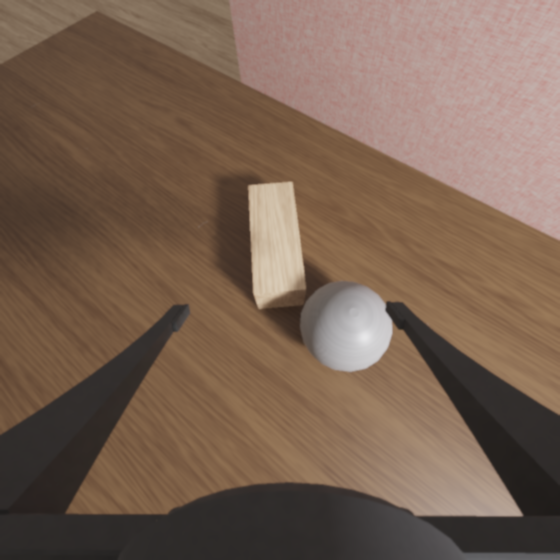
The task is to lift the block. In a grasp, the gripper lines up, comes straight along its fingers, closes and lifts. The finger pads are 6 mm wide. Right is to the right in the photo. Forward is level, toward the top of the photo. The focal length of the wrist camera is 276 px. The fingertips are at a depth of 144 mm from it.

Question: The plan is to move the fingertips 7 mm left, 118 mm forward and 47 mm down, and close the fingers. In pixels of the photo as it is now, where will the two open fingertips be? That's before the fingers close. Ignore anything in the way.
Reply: [217, 191] and [337, 188]

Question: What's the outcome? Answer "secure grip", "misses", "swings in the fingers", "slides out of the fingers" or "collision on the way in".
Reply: misses
